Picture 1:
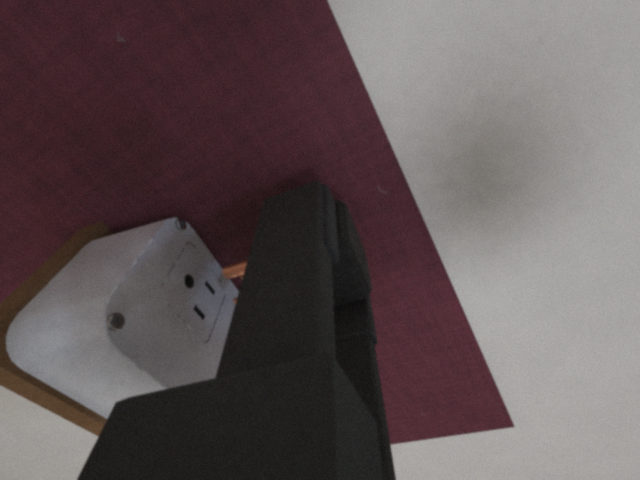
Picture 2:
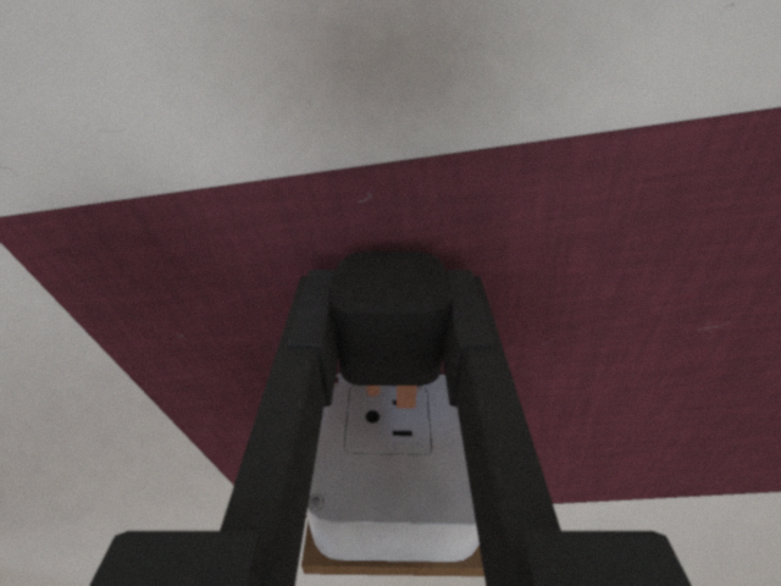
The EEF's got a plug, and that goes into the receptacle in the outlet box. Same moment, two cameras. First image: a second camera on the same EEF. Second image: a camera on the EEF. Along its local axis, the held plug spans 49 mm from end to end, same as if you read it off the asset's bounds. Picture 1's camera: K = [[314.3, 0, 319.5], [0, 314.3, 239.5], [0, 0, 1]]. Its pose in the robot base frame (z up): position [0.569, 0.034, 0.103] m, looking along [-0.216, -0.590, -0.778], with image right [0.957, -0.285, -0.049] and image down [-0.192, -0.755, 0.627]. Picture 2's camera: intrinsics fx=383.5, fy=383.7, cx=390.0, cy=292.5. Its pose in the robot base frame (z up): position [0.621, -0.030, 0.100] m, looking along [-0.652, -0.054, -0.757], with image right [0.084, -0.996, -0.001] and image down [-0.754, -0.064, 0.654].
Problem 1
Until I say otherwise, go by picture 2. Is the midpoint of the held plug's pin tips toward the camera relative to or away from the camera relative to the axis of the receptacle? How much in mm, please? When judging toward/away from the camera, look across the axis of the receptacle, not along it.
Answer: away, 0.2 mm
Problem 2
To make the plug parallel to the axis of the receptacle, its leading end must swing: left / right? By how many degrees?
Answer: left, 2.6°
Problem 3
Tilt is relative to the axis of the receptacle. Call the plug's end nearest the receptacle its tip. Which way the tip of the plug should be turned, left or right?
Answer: It should be turned to the left.
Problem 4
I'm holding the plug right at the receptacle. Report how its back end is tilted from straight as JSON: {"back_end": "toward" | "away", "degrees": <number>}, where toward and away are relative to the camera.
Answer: {"back_end": "away", "degrees": 2.9}
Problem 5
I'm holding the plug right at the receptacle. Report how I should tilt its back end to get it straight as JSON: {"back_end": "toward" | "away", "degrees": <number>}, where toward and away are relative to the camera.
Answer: {"back_end": "toward", "degrees": 2.9}
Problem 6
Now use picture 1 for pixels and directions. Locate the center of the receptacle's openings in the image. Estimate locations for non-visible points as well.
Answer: (197, 291)
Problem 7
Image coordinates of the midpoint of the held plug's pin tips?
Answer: (233, 283)
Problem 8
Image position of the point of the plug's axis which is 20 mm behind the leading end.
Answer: (281, 269)
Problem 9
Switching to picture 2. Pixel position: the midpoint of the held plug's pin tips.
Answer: (390, 391)
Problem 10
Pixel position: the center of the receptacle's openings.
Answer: (388, 417)
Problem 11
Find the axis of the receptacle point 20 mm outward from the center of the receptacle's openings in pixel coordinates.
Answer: (390, 384)
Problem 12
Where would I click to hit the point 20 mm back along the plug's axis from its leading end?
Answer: (390, 351)
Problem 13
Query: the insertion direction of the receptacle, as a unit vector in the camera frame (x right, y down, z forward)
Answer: [-0.04, 0.76, 0.65]
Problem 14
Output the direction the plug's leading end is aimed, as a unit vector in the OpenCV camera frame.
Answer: [0.00, 0.79, 0.61]
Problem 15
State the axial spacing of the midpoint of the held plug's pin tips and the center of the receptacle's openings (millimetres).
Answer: 15.8 mm
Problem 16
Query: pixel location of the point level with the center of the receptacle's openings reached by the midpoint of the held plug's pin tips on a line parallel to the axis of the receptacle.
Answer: (388, 416)
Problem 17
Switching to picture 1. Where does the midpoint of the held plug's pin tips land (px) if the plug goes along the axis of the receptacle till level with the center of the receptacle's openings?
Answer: (198, 291)
